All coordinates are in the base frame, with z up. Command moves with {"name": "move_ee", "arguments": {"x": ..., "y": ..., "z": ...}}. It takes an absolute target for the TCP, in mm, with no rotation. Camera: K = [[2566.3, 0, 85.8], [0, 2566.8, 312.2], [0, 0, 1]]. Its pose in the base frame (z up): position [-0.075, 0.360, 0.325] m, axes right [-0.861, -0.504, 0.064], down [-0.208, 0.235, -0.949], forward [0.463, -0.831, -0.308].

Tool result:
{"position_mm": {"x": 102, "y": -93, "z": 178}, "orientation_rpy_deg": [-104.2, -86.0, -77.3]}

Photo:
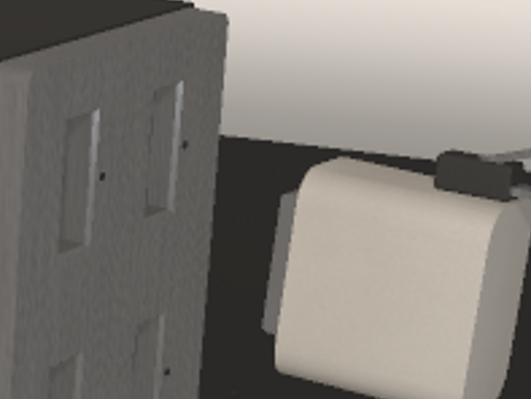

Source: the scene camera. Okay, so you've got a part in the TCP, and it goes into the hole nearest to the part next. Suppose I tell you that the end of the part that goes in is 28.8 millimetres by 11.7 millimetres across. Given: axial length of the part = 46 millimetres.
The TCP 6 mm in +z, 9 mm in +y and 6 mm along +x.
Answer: {"name": "move_ee", "arguments": {"x": 108, "y": -84, "z": 184}}
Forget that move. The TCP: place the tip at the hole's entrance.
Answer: {"name": "move_ee", "arguments": {"x": 152, "y": -97, "z": 183}}
